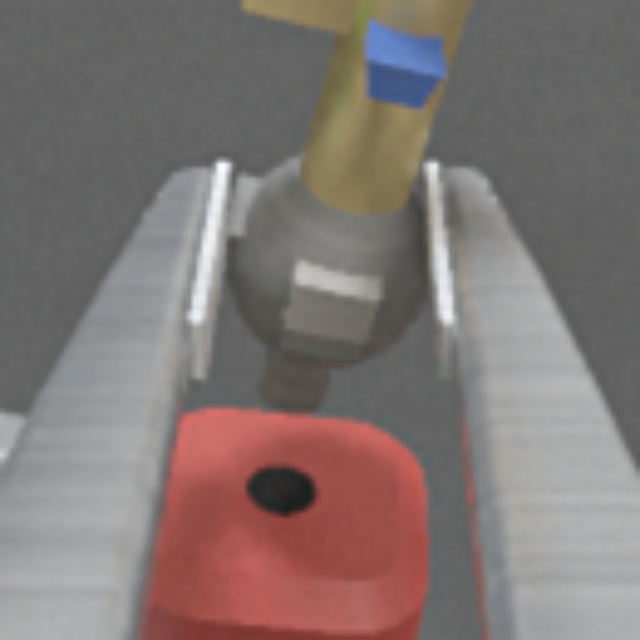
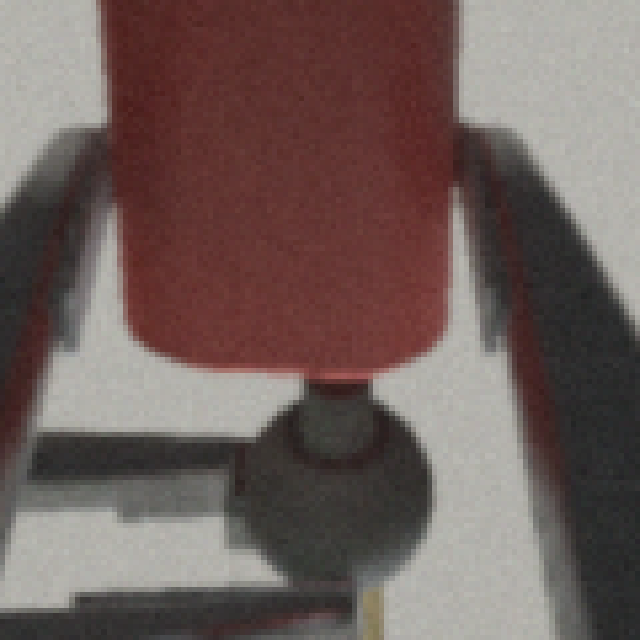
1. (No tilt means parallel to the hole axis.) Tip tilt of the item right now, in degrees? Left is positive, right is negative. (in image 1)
+6.8°

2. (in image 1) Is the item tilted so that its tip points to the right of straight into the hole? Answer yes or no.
no

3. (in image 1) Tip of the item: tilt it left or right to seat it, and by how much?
Right by 6.8°

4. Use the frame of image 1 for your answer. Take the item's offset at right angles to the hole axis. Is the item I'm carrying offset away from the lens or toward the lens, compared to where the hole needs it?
It's offset away from the lens.

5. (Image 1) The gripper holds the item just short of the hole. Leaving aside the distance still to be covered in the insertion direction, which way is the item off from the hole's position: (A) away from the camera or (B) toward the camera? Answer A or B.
A
